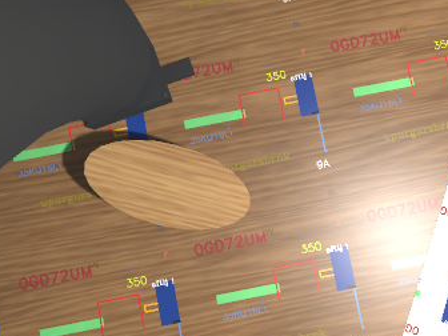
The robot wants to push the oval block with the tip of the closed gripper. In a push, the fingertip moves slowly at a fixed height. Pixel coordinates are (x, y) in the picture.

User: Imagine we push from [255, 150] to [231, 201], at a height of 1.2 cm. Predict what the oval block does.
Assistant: It slides, and turns clockwise by about 20° (seen from above).
